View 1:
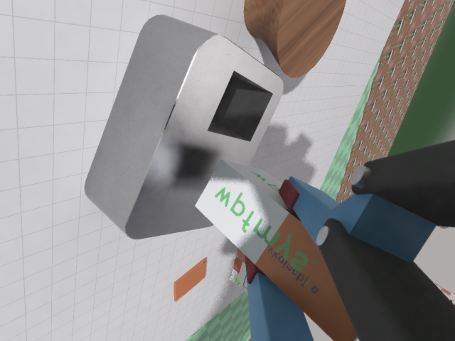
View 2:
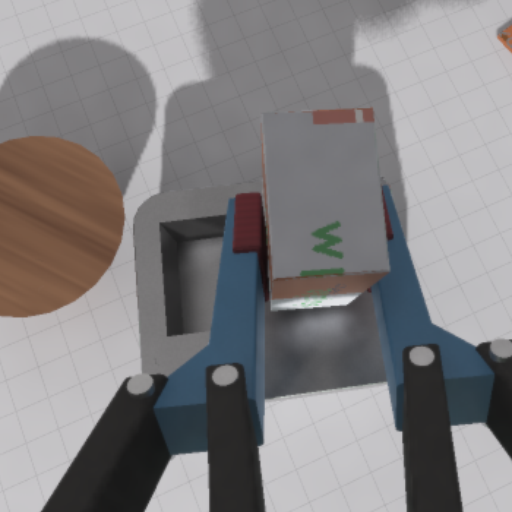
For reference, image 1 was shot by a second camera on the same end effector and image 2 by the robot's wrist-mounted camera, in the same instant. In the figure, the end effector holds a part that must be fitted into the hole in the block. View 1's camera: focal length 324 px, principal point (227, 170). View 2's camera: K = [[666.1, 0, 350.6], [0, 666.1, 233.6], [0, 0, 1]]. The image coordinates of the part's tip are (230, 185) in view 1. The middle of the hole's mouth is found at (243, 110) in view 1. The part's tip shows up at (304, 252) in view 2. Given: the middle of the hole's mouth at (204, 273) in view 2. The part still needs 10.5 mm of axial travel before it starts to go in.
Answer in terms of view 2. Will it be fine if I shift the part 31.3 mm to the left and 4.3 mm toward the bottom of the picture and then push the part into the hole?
Not yet. Swing the part's tail end 5° to the left and 4° toward the top of the picture, pivoting on its leading end. Turn it 2° anticlockwise, as seen from its tail end. Then make that move, and guide it straight in.
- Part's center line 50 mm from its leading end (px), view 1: (323, 263)
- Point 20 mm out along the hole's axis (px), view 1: (280, 129)
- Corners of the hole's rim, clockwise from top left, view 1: (233, 70), (273, 93), (250, 141), (207, 130)
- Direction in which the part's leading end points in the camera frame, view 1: [-0.66, -0.53, 0.54]
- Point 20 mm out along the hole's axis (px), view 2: (191, 258)
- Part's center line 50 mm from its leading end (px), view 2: (316, 215)
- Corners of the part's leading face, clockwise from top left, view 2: (263, 200), (336, 196), (346, 304), (270, 311)
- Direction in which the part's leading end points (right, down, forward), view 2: [-0.12, 0.19, 0.97]
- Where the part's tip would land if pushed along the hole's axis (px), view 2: (305, 260)
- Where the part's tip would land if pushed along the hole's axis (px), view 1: (213, 174)
